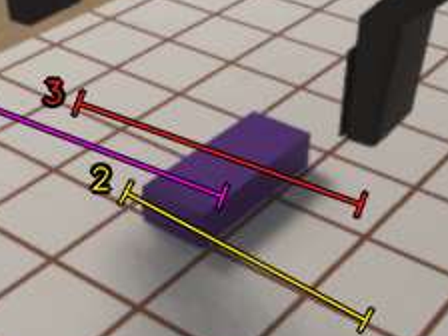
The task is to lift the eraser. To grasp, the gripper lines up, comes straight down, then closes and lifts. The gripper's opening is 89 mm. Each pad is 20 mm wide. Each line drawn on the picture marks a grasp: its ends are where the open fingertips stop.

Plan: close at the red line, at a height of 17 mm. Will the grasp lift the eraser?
No.
